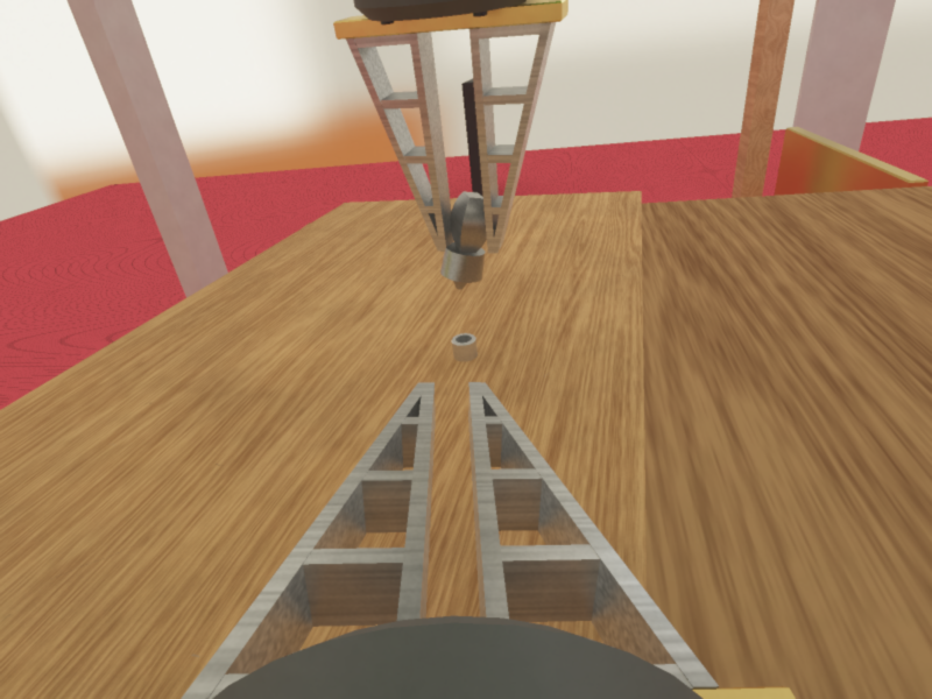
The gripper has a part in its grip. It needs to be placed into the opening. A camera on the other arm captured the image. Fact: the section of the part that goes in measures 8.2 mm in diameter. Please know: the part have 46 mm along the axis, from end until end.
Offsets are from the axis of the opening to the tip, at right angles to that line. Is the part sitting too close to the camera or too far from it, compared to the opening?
Too far
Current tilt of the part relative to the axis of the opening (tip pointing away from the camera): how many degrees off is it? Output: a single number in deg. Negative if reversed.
-0.3
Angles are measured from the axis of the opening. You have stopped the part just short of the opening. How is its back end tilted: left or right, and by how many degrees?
Right, 14.9°
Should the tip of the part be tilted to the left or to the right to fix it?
The tip should be tilted to the right.
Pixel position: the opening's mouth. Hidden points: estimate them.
(463, 338)
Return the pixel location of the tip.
(459, 288)
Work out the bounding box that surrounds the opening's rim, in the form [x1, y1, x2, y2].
[455, 335, 471, 342]
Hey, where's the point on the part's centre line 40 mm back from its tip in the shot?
(471, 207)
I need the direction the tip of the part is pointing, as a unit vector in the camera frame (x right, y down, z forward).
[-0.15, 0.87, 0.47]
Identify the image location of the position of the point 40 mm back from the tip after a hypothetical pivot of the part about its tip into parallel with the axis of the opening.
(449, 207)
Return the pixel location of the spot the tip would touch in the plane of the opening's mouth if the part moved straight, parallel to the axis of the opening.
(465, 336)
